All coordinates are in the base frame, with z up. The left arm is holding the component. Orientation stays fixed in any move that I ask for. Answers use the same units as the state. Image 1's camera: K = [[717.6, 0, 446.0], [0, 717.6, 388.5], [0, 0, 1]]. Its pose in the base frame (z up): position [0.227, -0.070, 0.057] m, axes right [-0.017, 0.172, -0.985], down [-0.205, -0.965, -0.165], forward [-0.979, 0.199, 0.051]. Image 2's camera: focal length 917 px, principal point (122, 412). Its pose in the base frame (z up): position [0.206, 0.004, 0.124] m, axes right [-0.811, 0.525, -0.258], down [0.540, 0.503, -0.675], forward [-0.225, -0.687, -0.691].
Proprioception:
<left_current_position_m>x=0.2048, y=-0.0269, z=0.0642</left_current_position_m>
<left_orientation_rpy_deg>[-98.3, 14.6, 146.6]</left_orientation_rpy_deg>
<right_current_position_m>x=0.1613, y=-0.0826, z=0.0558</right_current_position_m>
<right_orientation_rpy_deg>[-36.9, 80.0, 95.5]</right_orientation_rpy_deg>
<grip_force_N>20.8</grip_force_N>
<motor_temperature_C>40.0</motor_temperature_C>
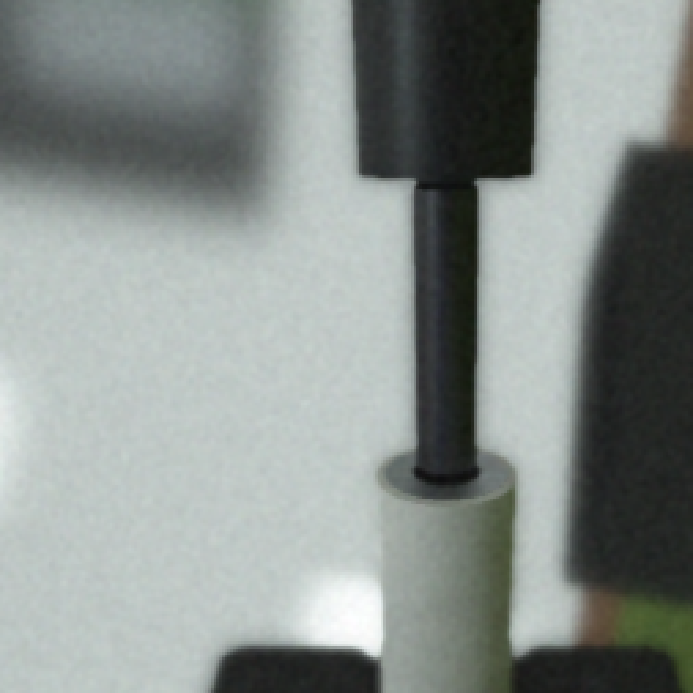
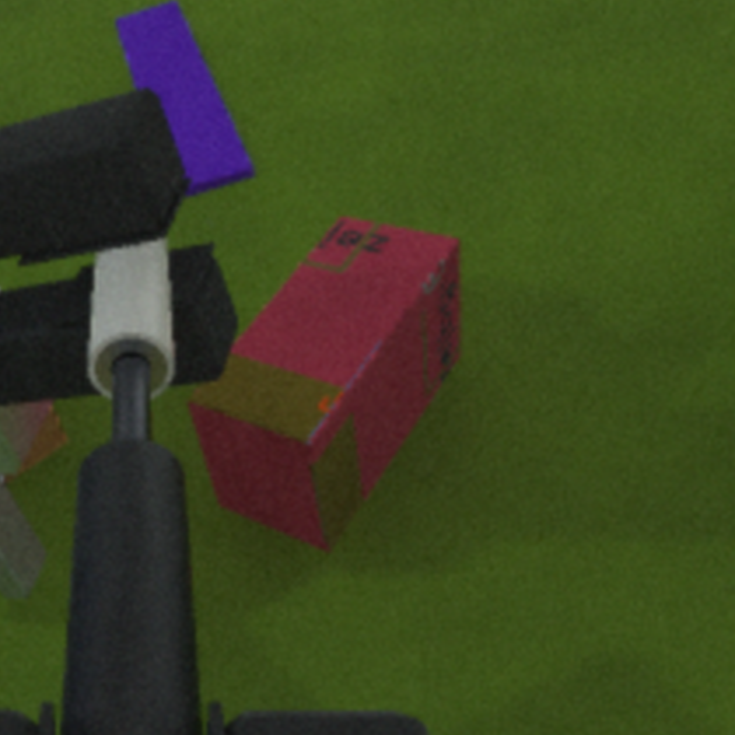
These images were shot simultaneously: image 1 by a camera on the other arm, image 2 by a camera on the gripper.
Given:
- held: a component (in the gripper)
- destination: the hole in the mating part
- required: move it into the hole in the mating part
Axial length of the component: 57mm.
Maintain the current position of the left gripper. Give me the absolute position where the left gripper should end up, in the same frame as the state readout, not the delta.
x=0.2048, y=-0.0269, z=0.0642

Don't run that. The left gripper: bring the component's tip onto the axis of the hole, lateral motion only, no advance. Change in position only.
x=0.0001, y=0.0000, z=0.0000
